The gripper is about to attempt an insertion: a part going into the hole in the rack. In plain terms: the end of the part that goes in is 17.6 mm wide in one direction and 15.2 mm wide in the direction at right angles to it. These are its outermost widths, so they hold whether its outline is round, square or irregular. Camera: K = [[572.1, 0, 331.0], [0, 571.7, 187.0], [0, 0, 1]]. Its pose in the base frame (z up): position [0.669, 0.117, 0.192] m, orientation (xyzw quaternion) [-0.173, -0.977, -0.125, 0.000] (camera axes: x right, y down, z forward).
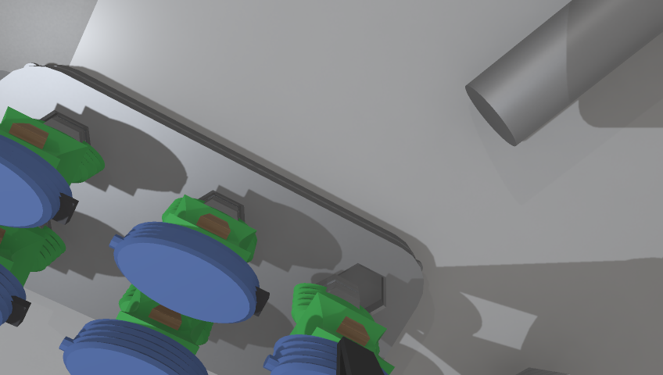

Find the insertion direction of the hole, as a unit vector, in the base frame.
[0.00, 0.00, -1.00]

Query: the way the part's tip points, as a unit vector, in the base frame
[-0.04, -0.04, -1.00]

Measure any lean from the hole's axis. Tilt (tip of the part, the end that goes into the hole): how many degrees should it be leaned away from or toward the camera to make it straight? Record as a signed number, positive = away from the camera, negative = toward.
3°

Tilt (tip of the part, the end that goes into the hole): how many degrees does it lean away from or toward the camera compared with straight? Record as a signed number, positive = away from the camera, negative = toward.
-3°

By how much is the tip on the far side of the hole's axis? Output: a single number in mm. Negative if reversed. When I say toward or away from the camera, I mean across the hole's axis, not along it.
-2

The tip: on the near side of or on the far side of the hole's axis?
Near side

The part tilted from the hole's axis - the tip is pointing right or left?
Right

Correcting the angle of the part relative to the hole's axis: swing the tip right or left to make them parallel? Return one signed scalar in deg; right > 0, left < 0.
-2

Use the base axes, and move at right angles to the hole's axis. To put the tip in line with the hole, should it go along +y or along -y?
+y

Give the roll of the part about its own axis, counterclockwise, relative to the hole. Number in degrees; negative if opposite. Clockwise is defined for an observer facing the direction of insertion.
-2

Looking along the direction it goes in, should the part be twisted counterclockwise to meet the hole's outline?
Yes.

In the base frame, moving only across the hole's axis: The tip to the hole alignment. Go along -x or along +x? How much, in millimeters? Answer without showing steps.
7 mm -x

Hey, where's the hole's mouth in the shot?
[358, 293]

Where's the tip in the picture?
[334, 296]

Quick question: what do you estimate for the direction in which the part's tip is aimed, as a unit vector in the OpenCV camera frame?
[-0.02, -0.29, 0.96]

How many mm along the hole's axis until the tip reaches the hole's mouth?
3 mm

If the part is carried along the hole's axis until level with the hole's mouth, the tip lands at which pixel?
[334, 292]

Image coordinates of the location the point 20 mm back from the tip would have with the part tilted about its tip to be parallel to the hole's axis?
[337, 325]
